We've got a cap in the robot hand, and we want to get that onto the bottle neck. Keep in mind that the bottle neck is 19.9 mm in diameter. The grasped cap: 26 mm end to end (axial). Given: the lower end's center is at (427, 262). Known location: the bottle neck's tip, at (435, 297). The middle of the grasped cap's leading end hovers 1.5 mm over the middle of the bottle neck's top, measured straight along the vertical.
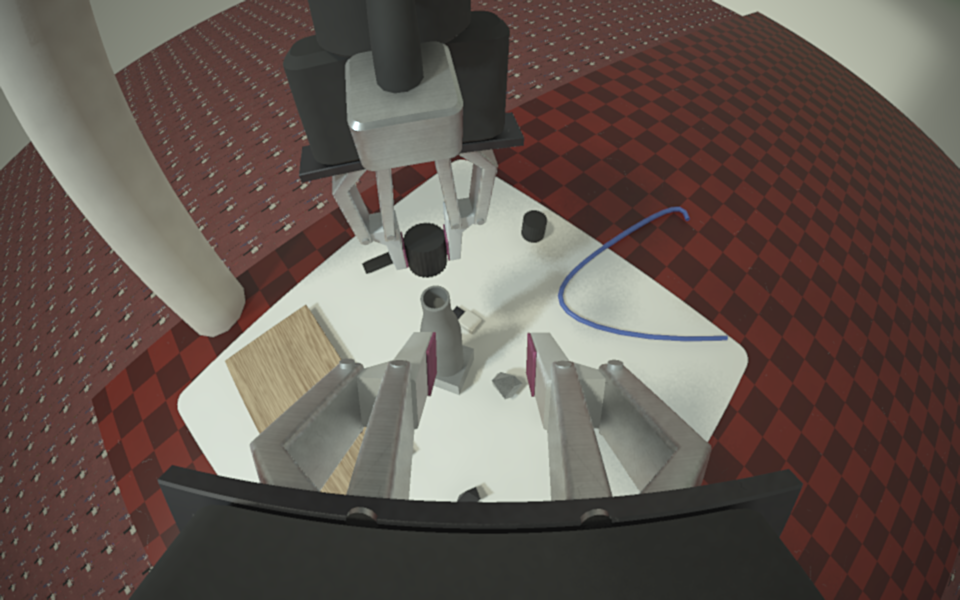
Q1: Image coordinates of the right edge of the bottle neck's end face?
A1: (449, 295)

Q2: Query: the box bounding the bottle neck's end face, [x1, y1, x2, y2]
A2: [420, 285, 450, 311]

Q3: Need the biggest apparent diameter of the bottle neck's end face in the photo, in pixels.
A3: 30

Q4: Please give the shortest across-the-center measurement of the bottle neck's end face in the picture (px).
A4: 26

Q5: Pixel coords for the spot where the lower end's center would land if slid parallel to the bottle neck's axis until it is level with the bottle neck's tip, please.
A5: (428, 263)

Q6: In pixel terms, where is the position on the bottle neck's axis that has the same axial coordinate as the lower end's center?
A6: (434, 296)

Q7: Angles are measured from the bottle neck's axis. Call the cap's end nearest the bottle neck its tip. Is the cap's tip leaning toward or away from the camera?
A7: It's leaning toward the camera.

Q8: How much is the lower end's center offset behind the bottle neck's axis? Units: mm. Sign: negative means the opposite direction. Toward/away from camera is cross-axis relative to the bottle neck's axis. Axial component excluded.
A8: 28.0
